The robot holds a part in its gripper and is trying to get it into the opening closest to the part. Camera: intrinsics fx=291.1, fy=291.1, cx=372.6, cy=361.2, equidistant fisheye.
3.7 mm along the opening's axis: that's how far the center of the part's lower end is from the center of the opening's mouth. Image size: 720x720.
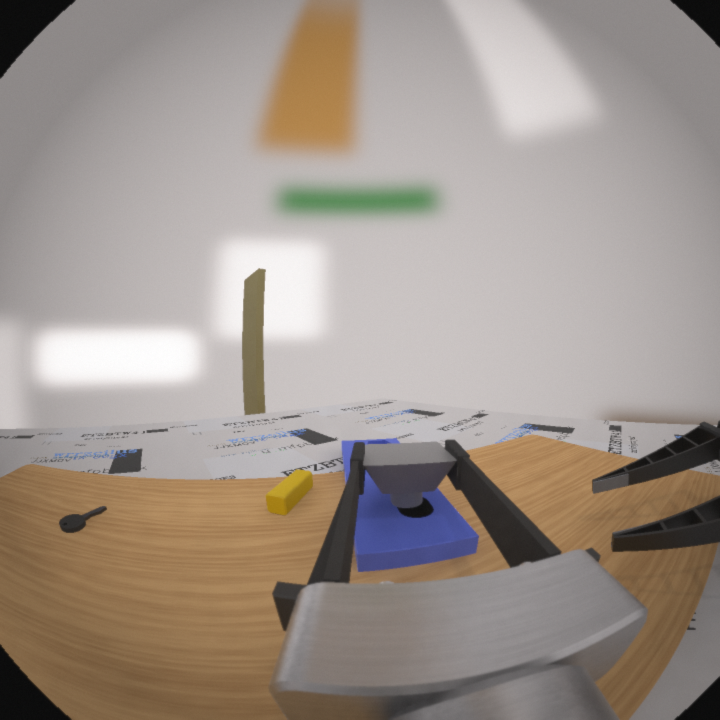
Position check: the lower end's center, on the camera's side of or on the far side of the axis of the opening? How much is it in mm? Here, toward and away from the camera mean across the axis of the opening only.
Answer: Far side, 2 mm
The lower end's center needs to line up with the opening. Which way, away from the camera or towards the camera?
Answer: Towards
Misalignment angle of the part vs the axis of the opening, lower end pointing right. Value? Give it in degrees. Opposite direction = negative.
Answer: 1.5
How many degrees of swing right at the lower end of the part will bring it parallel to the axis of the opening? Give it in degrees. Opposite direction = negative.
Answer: -1.5
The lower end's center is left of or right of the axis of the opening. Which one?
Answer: Left
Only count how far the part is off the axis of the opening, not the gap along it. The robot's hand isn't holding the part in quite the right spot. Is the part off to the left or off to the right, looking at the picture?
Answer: It's off to the left.
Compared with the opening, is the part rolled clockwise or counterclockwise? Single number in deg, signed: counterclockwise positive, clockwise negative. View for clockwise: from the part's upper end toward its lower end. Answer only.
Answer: -8.2
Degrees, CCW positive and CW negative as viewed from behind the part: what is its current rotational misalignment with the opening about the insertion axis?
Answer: -8.2°
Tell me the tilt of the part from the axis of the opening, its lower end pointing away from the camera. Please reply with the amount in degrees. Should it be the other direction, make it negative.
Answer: -5.2
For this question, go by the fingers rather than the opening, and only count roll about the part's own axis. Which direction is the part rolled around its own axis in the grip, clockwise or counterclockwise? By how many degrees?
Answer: 0.0 degrees
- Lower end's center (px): (405, 499)
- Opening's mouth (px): (414, 505)
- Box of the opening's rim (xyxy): [395, 495, 433, 517]
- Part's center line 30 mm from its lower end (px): (405, 456)
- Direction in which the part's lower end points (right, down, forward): [0.03, 1.00, -0.08]
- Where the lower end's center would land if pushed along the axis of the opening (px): (405, 504)
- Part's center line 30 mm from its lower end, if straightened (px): (406, 457)
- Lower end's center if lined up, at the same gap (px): (414, 501)
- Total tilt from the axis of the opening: 5.4 degrees
